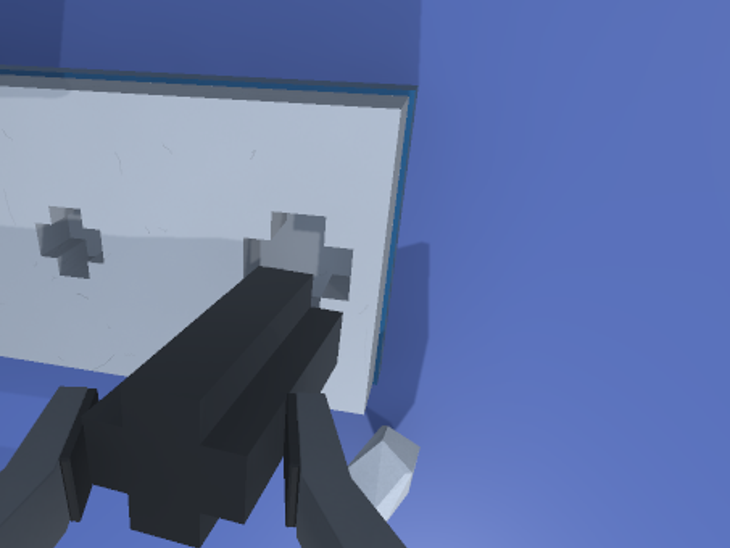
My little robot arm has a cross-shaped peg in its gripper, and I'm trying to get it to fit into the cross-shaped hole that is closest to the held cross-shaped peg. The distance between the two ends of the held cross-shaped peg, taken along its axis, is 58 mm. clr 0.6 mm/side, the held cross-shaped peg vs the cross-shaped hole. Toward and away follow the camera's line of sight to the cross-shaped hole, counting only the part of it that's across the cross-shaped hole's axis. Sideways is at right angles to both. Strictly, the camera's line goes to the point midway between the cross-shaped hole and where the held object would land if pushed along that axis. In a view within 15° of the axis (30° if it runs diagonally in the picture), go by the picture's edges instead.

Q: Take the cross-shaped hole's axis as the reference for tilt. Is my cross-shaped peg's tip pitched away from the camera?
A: Yes.
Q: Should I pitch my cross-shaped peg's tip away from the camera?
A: No.
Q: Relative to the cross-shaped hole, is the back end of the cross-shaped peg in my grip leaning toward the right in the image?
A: No
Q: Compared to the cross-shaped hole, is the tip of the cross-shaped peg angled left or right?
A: Right.
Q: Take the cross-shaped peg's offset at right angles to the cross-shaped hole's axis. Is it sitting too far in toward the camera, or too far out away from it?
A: Too far out away from it
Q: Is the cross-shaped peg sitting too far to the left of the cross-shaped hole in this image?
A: No
